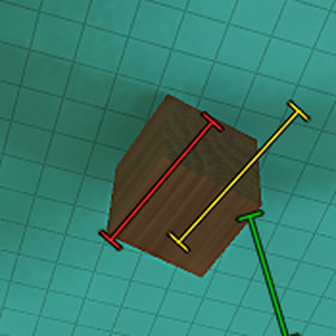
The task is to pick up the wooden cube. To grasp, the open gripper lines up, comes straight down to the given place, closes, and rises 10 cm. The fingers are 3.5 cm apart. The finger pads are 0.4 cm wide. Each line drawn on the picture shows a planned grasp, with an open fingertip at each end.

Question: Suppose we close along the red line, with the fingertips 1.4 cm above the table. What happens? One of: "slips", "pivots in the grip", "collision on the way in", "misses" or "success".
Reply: success
